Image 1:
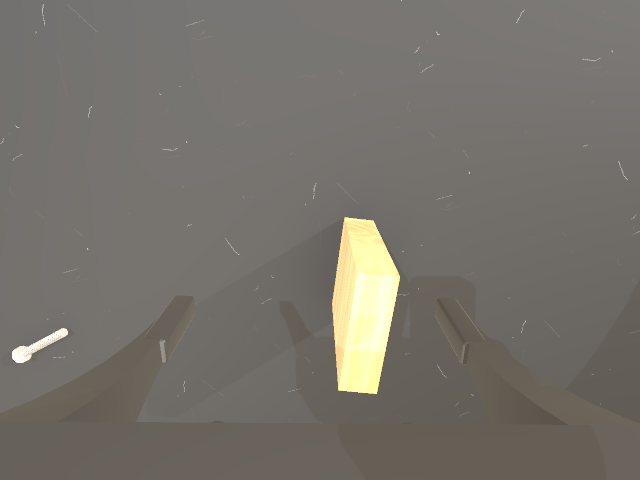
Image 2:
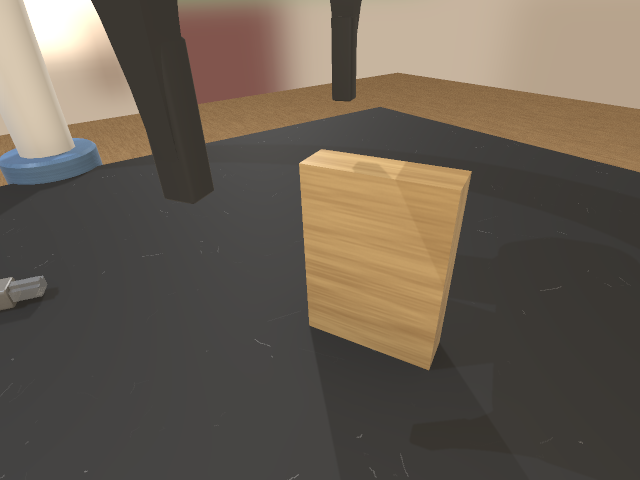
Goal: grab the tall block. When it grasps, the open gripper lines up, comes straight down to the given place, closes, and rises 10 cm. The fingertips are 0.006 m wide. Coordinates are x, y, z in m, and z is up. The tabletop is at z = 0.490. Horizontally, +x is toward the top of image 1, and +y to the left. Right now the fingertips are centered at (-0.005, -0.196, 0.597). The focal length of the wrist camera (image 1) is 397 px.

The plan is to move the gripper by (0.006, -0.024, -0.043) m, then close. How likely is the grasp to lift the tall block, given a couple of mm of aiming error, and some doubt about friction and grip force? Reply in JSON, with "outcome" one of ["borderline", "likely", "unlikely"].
{"outcome": "likely"}
